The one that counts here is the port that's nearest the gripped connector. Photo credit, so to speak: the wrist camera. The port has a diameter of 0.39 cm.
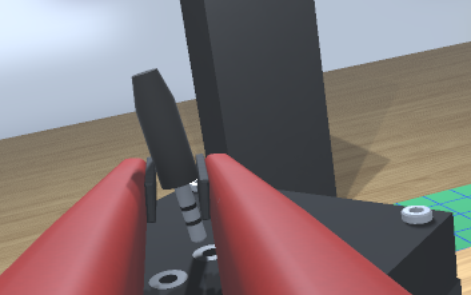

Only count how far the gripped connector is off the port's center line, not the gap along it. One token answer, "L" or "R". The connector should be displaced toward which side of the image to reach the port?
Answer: R
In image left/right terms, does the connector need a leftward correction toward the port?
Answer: No
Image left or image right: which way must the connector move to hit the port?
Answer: Image right
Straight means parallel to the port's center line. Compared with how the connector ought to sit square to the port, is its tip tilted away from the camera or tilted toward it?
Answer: Toward it
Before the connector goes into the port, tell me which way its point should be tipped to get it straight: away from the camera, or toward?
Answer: Away
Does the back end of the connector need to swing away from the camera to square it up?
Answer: No
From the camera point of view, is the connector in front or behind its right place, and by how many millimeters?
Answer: Behind, 2.2 mm
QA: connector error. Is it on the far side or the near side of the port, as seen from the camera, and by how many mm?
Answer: Far side, 2.2 mm
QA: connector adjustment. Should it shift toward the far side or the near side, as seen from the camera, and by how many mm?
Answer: Near side, 2.2 mm
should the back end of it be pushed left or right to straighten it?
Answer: right
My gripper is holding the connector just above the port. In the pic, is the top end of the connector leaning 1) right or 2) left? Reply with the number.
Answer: 2
